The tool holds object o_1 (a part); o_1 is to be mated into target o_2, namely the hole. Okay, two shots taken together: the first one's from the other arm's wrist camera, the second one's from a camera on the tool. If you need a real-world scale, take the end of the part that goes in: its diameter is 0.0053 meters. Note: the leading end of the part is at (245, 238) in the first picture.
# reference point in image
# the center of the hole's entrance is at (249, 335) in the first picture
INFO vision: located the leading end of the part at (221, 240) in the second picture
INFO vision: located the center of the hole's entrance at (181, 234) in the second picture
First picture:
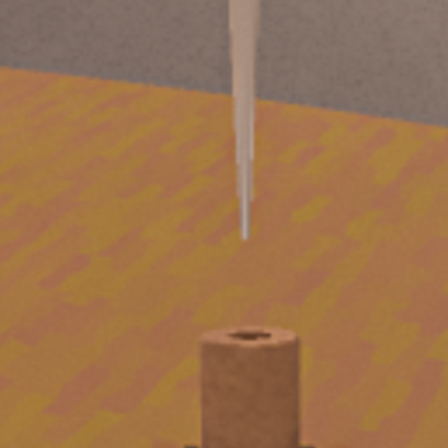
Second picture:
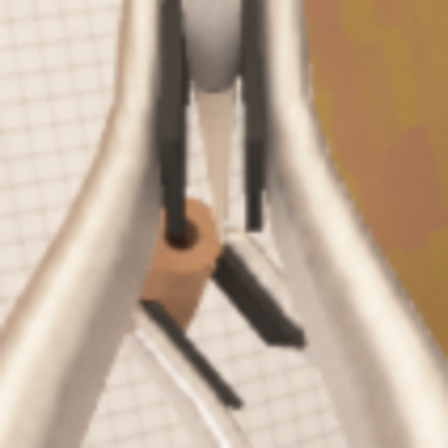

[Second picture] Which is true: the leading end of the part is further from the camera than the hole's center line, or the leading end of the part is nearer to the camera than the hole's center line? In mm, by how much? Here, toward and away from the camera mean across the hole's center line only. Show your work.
The second picture: tip at (221, 240), hole at (181, 234)
The first picture: tip at (245, 238), hole at (249, 335)
Let g be the gap along the axis, d the offset away from the second picture's camera, and s the offset to the right in the second picture
s ≈ 6.1 mm
In the second picture it looks 0.6 mm out along the axis: 0.32 g + 0.95 d - 0.05 s = 0.6
In the first picture it looks 12.1 mm out along the axis: 0.98 g + 0.09 d - 0.17 s = 12.1
Solving: g = 13.7 mm, d = -3.7 mm
=> 3.7 mm nearer

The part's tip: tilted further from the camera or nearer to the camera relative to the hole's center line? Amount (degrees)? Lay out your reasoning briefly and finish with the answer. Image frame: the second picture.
If it were straight, the part would be seen about 19° from end-on
It's seen about 25° from end-on
Its tail end leans 25 - 19 = 6° further from the camera, so its tip points nearer to the camera
=> 6 degrees nearer

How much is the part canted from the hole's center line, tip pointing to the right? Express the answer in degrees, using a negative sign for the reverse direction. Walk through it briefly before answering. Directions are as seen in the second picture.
Tip at (221, 240)
50 mm back along its center line: (213, 47)
If it were straight, that would be at (276, 99)
The difference has a component of 76.1 px to the left
At about 9.15 px/mm, that's 76.1 / 9.15 = 8.3 mm
Its tail end leans asin(8.3 / 50) = 10° that way, so its tip points to the right
=> 10
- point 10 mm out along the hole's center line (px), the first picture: (249, 261)
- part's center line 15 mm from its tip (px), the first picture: (244, 121)
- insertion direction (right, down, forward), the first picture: [0.01, 0.99, 0.11]
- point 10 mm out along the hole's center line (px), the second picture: (187, 213)
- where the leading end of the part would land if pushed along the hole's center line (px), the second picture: (211, 267)
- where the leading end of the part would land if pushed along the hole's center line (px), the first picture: (245, 346)
